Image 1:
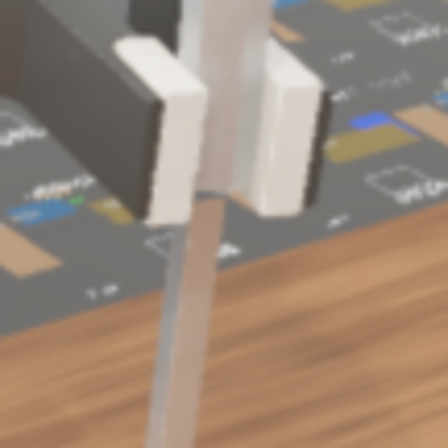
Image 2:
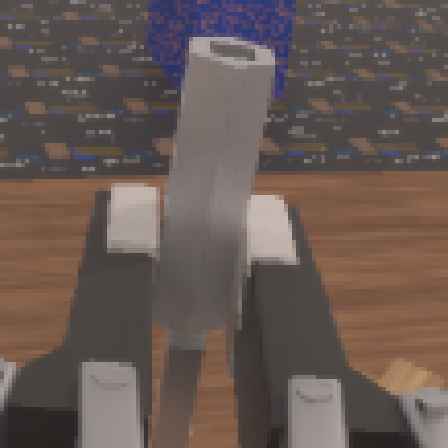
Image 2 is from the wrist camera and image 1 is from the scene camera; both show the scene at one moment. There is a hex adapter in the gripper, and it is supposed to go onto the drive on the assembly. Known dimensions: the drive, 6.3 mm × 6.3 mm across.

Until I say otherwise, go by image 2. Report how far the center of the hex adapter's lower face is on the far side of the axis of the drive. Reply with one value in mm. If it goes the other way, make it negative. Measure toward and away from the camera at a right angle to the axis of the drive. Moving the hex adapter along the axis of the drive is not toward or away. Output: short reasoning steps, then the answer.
Image 2: leading end at [184, 313], drive at [185, 338]
Image 1: leading end at [212, 175], drive at [201, 191]
Let g be the gap along the axis, d the offset away from image 2's camera, and s the offset to the right in image 2
s ≈ -0.8 mm
In image 2 it looks 4.1 mm out along the axis: 0.83 g + 0.55 d = 4.1
In image 1 it looks 2.8 mm out along the axis: 0.9 g - 0.4 d - 0.16 s = 2.8
Solving: g = 3.8 mm, d = 1.8 mm
Answer: +1.8
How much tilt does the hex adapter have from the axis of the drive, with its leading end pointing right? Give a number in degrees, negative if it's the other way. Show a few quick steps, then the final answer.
Leading end at [184, 313]
30 mm back along its center line: [215, 150]
If it were straight, that would be at [207, 149]
The difference has a component of 7.4 px right
At about 6.58 px/mm, that's 7.4 / 6.58 = 1.1 mm
Its rear end leans asin(1.1 / 30) = 2° that way, so its leading end points left
Answer: -2
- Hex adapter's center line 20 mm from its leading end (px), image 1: [222, 64]
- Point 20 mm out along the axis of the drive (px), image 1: [215, 80]
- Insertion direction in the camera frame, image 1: [-0.13, 0.84, 0.53]
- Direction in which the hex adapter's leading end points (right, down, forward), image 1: [-0.10, 0.83, 0.55]
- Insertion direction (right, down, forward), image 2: [-0.05, 0.83, 0.56]
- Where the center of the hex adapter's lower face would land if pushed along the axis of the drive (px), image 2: [181, 332]
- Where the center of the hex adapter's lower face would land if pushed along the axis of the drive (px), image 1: [209, 195]
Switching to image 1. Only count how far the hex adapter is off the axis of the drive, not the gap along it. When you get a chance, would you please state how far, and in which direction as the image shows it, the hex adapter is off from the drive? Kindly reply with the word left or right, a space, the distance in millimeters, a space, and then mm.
right 1.4 mm
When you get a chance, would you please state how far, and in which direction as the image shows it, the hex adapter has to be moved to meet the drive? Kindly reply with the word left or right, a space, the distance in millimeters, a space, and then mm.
left 1.4 mm
